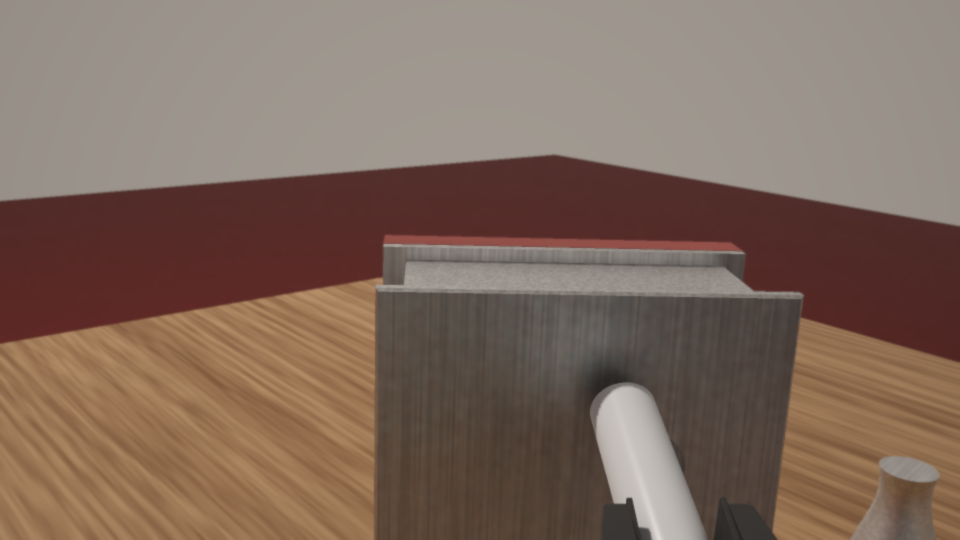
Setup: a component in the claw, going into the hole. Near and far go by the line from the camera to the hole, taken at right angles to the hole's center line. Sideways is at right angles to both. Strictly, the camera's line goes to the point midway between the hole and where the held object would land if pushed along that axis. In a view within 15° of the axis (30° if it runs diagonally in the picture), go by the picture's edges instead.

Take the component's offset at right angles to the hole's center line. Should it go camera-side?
No.

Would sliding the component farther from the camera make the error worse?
No

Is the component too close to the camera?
Yes.

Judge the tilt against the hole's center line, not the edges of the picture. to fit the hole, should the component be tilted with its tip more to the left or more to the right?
left

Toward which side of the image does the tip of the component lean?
Right

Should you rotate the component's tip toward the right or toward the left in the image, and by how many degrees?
Toward the left, 6°

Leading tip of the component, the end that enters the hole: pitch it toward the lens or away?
Away
